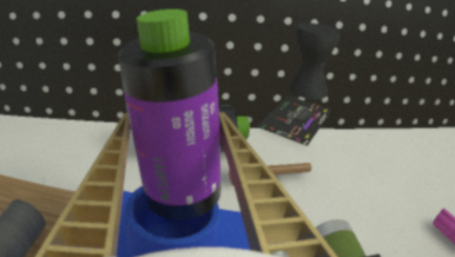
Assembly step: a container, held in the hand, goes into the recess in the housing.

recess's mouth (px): (172, 207)
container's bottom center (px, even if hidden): (183, 195)
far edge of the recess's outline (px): (174, 182)
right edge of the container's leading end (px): (217, 192)
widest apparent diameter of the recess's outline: 78 px
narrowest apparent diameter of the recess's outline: 55 px
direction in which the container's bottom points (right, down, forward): [0.13, 0.91, 0.40]
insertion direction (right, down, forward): [0.00, 0.91, 0.42]
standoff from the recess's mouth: 6 mm
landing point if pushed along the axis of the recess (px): (182, 202)

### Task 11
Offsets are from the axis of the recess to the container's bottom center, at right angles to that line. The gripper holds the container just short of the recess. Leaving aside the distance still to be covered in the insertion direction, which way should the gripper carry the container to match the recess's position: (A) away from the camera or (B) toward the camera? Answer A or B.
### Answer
B

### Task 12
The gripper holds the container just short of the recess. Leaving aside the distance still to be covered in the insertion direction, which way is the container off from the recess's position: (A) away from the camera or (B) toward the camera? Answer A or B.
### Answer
A

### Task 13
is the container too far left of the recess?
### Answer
no

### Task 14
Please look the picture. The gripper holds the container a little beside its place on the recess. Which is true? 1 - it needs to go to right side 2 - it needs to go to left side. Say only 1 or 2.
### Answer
2

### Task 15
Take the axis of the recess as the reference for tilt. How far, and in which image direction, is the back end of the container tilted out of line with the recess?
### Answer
7° to the left

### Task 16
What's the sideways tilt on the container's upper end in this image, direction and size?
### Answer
Left, 7°

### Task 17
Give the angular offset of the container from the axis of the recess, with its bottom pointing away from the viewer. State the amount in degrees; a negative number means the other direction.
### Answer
0
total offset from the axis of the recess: 6 mm
